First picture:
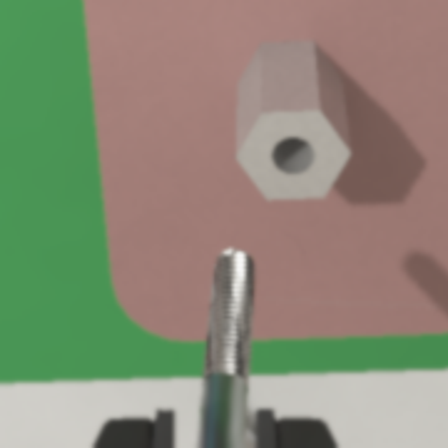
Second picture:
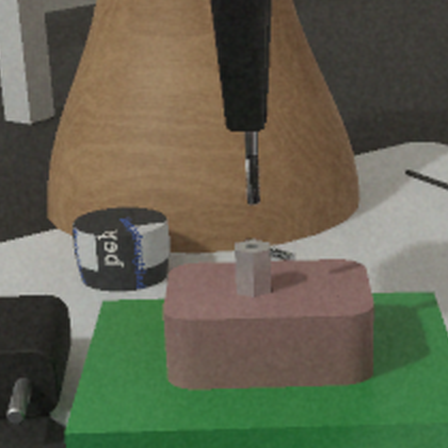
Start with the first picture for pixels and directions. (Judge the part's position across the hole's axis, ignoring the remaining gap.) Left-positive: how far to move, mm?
-4.4 mm
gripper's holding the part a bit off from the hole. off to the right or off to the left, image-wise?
to the left
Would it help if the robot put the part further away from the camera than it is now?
No
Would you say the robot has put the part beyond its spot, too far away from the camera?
Yes
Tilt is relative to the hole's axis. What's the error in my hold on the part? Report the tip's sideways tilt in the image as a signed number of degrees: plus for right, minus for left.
2°
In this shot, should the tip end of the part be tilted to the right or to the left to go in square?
It should be tilted to the left.
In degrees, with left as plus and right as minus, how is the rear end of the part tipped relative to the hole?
+2°
